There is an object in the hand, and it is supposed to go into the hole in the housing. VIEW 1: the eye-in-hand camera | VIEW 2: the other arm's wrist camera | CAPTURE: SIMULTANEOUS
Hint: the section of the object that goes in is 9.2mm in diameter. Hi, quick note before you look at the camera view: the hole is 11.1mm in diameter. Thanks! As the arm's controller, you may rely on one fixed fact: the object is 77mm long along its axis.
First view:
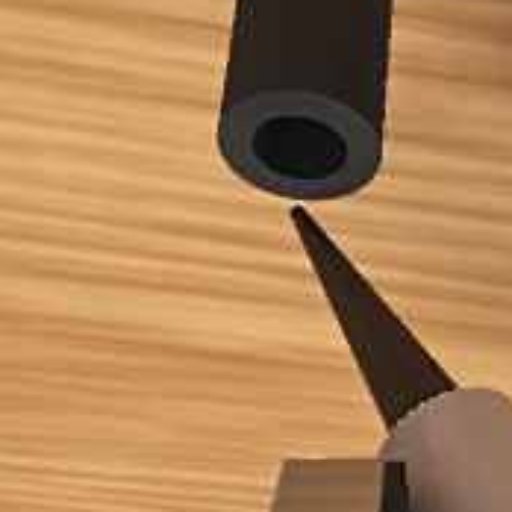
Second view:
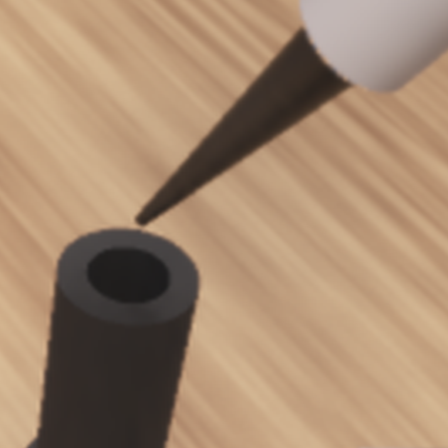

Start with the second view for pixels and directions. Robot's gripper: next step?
Swing the object's back end 29° left and 10° farther from the camera, pivoting on its tip. Then push it straight in.
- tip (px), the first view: (296, 211)
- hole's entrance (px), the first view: (300, 148)
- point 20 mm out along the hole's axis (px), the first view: (284, 291)
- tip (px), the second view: (140, 221)
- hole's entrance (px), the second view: (128, 274)
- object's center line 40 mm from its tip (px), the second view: (358, 28)
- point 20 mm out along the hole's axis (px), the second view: (149, 149)
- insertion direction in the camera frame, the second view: [-0.06, 0.65, 0.76]
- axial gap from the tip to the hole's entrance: 9 mm
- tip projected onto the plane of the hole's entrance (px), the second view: (131, 276)
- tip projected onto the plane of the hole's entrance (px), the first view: (303, 148)
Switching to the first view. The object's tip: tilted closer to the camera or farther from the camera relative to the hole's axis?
farther
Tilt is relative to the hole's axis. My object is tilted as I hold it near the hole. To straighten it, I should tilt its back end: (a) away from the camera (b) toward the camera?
a
